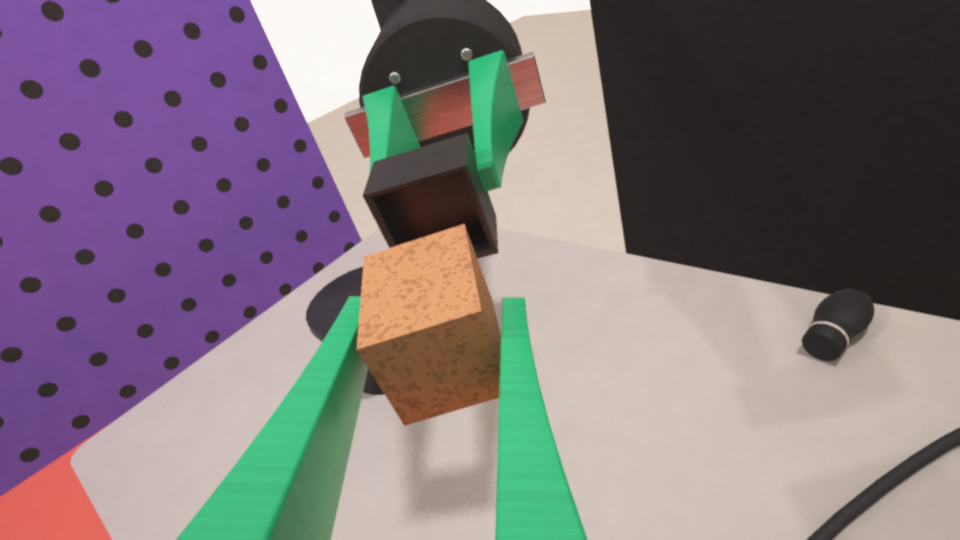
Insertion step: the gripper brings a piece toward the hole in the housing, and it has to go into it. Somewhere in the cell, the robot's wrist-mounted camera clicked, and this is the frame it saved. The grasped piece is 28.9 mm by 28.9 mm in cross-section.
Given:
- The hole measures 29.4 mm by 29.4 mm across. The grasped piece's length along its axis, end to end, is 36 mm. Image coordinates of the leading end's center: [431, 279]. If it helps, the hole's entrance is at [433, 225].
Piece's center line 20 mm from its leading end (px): [435, 325]
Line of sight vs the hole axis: 33°
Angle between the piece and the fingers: 10°
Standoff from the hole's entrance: 24.8 mm
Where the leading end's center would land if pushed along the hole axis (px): [436, 232]
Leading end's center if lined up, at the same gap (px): [427, 272]
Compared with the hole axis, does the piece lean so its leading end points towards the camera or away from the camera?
Away
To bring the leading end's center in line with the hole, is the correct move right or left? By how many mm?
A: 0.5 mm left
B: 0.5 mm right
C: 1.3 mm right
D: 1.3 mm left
D
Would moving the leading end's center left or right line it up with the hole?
Left
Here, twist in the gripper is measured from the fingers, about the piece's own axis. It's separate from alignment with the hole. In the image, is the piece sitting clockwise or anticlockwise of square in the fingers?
anticlockwise
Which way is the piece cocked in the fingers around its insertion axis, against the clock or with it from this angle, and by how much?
Against the clock, 15°
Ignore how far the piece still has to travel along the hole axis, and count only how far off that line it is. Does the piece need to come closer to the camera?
Yes.
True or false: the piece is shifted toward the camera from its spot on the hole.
False
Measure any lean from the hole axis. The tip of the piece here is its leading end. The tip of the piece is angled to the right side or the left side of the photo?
It is angled to the left side.
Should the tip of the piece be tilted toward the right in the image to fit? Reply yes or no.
yes
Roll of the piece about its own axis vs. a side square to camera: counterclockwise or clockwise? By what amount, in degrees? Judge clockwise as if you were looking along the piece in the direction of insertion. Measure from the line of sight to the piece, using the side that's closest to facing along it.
15° counterclockwise
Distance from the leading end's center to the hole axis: 2.7 mm
